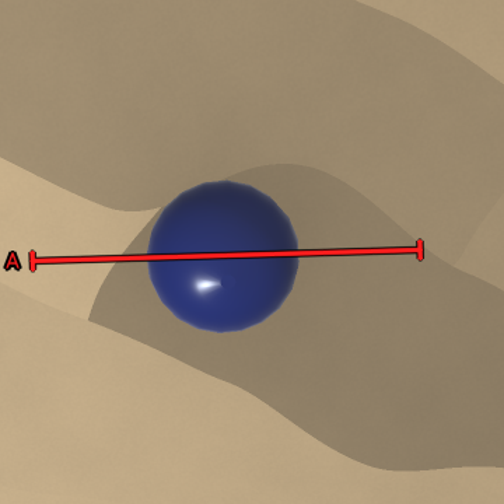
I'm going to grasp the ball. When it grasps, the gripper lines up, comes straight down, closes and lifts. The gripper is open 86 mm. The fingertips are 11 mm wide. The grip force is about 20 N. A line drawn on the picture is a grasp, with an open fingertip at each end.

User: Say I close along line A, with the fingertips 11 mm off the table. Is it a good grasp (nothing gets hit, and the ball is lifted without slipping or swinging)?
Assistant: Yes.
